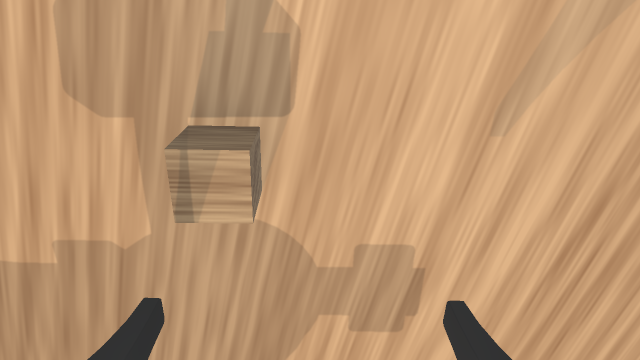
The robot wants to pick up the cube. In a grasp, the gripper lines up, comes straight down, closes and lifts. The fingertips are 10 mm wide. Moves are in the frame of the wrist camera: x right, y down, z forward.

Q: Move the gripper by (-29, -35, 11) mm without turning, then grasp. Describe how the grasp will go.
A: It's held firmly, and lifts cleanly.

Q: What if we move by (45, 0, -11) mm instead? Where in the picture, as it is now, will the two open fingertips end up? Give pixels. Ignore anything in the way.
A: (324, 323) and (633, 326)

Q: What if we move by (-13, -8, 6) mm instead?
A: (127, 274) and (394, 277)

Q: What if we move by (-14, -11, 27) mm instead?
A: (152, 253) and (380, 256)
